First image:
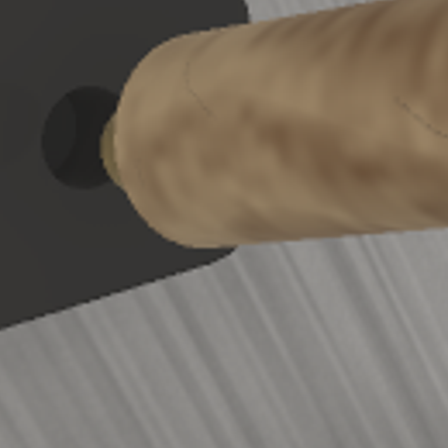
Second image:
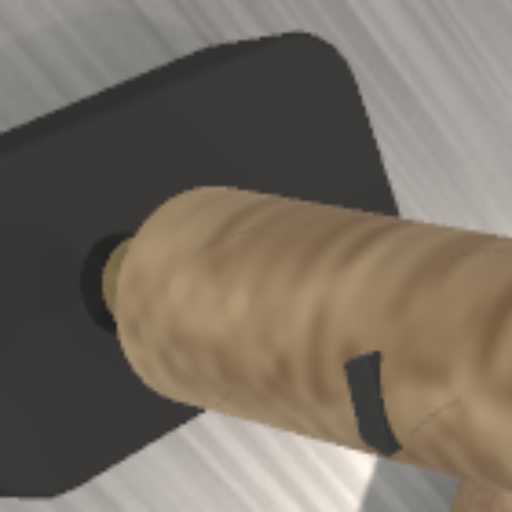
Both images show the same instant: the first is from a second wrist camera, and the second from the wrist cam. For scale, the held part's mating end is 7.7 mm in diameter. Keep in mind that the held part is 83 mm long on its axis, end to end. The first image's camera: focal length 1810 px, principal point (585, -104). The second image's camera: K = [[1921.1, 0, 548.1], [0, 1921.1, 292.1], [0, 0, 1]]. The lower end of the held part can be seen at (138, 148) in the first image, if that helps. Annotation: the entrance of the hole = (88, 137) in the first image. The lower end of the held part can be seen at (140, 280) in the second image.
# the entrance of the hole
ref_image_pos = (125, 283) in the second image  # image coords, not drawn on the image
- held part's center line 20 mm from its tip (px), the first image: (293, 128)
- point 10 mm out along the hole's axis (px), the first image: (155, 146)
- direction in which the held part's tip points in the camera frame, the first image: [-0.75, 0.17, 0.64]
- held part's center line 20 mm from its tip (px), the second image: (298, 315)
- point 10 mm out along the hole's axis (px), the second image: (197, 281)
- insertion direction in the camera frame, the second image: [-0.74, 0.02, 0.68]
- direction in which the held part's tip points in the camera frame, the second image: [-0.73, -0.14, 0.67]
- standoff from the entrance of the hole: 5 mm
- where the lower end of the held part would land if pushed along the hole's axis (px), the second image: (106, 281)
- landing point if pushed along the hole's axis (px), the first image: (106, 143)

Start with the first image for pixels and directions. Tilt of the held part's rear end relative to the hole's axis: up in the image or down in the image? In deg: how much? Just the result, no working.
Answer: 9° up

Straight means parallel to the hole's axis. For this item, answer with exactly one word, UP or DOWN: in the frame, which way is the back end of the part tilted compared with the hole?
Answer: UP

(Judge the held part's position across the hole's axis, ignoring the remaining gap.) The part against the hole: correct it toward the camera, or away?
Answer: toward the camera

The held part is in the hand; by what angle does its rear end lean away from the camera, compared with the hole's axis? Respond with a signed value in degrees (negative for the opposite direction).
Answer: +1
